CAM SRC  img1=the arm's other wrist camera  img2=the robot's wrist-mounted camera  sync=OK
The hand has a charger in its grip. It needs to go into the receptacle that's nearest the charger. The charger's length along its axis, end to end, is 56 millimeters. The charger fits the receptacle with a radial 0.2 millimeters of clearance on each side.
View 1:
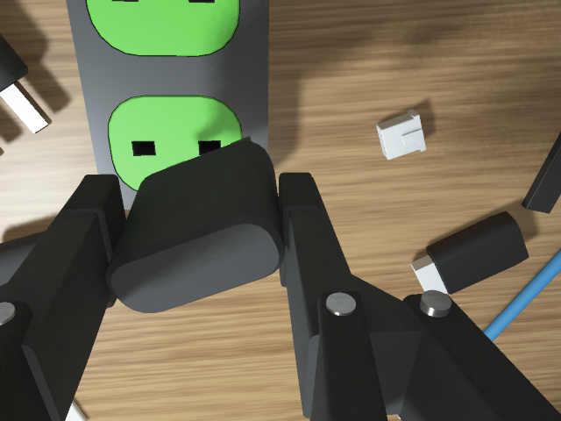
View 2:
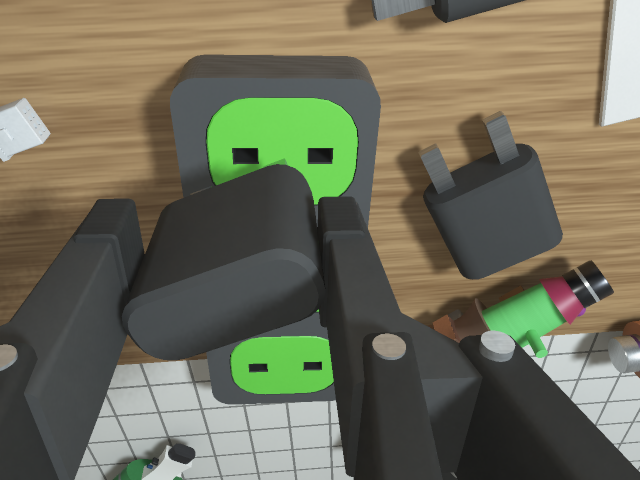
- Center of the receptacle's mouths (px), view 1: (177, 148)
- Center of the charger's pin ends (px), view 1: (210, 156)
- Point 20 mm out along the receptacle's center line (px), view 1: (168, 171)
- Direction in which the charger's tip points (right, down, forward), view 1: [-0.07, -0.54, 0.84]
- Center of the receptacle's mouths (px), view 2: (283, 156)
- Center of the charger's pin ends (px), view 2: (240, 181)
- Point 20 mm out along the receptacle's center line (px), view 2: (283, 191)
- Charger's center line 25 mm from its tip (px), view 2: (234, 227)
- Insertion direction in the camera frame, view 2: [-0.06, -0.60, 0.80]
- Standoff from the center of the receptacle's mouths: 0.0120 m
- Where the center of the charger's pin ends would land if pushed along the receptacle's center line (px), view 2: (242, 160)
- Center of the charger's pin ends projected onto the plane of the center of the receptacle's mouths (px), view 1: (212, 143)
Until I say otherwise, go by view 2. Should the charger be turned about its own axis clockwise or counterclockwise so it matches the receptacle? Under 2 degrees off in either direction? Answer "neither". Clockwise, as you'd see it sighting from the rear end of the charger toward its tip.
Clockwise
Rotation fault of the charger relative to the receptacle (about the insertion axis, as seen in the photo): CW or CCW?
CCW
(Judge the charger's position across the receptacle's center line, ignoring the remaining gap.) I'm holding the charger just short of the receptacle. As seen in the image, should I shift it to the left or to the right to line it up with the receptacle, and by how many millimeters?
To the right, 11.8 mm
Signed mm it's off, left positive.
11.8 mm
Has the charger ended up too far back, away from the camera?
Yes
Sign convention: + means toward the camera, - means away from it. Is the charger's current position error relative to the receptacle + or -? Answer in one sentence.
The error is -.
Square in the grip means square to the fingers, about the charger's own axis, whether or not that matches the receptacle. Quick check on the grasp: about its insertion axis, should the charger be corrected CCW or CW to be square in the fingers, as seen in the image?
CW
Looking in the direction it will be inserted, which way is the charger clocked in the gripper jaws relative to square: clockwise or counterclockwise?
Counterclockwise
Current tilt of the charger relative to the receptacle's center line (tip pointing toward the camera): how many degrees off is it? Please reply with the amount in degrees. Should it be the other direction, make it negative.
-4
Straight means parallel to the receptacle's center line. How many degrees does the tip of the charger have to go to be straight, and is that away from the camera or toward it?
4°, toward the camera
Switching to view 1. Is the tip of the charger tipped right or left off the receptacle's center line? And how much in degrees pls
1 degree left
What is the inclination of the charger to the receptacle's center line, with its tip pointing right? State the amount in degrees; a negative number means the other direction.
-1
